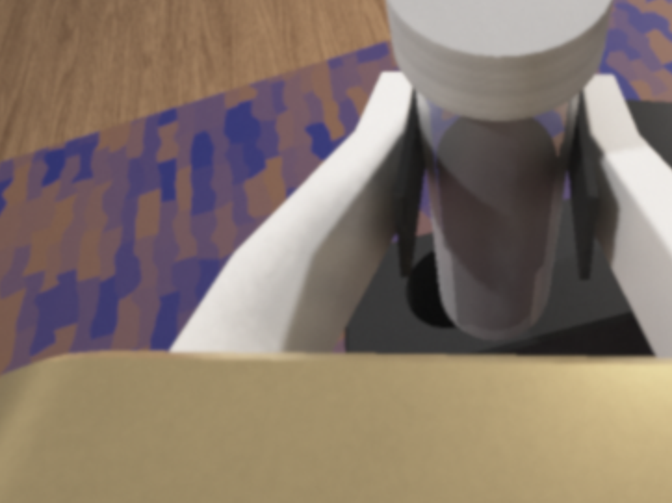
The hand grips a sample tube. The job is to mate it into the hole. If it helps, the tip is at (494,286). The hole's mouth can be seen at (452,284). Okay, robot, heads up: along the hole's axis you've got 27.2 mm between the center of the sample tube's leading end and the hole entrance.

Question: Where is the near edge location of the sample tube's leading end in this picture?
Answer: (507,334)

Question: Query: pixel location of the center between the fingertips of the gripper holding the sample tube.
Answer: (497,113)

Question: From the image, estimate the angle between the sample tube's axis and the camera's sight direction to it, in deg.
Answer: 23°

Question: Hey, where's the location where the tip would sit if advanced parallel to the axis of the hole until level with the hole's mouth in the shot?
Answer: (507,341)

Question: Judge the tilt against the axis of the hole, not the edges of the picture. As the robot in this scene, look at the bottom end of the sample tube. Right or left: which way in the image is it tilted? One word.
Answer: left

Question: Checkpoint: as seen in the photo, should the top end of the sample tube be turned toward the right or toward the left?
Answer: left

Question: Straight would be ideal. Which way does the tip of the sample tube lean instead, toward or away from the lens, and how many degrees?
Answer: Away from the lens, 11°

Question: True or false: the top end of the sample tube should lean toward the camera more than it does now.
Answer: False

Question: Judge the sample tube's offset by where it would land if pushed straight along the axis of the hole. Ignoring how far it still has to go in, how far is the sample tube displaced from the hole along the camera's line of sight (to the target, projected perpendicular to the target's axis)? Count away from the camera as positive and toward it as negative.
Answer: -22.3 mm

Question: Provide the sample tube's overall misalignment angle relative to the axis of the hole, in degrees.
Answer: 12°
